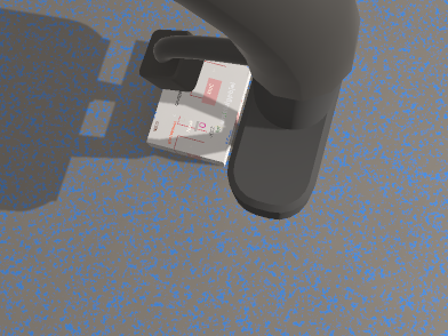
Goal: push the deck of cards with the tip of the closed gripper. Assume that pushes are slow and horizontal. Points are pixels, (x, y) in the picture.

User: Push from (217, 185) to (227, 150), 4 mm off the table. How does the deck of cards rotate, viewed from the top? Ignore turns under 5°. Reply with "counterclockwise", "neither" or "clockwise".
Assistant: counterclockwise
